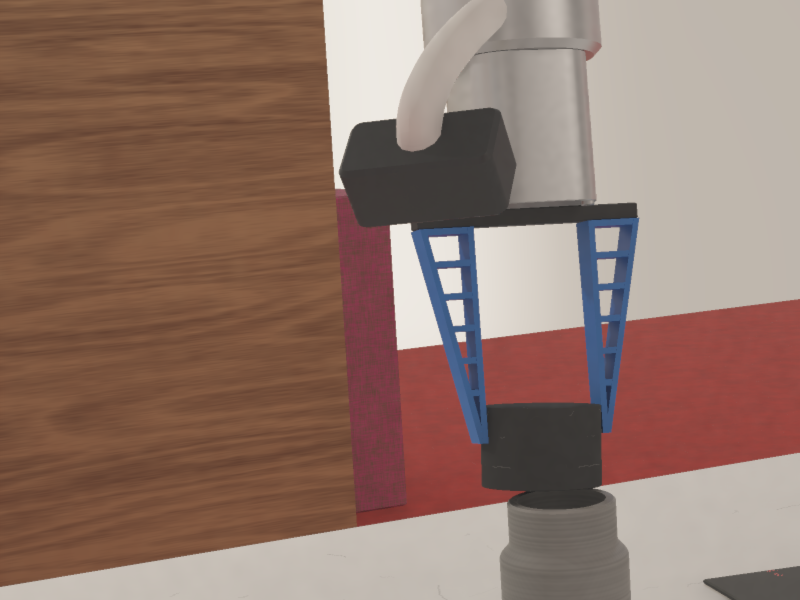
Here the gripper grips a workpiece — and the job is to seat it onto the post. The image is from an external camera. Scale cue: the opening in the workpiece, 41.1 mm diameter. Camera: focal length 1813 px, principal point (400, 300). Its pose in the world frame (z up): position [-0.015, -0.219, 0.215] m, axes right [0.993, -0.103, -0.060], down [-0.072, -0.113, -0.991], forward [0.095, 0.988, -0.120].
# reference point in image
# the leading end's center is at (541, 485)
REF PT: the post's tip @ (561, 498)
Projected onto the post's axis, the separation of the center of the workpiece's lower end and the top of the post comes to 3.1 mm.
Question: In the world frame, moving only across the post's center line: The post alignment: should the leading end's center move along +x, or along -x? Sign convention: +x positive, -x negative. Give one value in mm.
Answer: 5

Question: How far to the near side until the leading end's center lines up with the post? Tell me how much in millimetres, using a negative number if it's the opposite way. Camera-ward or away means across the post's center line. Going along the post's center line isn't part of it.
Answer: 9

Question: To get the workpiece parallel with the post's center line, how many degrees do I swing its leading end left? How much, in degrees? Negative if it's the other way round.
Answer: -2

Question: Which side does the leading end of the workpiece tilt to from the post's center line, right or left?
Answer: left

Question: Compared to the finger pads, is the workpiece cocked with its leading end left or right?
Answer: left

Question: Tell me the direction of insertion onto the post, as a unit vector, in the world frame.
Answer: [0.00, 0.00, -1.00]

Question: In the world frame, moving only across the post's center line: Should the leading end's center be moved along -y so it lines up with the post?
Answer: yes

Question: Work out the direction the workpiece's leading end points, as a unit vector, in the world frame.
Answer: [-0.06, -0.12, -0.99]

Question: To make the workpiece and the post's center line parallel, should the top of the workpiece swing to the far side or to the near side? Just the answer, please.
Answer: near side

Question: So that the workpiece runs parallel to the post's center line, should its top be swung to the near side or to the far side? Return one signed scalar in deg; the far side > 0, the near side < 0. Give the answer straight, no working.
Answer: -8

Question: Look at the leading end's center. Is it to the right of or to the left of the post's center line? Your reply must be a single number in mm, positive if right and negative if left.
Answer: -7

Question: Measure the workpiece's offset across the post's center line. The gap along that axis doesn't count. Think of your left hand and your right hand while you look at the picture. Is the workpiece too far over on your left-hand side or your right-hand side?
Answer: It's too far over on the left-hand side.

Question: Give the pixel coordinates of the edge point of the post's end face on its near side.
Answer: (562, 511)

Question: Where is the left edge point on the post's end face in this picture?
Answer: (509, 501)

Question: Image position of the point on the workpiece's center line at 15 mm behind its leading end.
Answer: (541, 444)

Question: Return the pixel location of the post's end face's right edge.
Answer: (613, 496)

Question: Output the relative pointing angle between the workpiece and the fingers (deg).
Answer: 4

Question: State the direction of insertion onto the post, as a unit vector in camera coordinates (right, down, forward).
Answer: [0.06, 0.99, 0.12]

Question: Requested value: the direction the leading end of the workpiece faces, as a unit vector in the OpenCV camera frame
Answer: [0.02, 1.00, -0.01]

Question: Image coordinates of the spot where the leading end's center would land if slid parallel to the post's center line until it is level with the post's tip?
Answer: (542, 493)
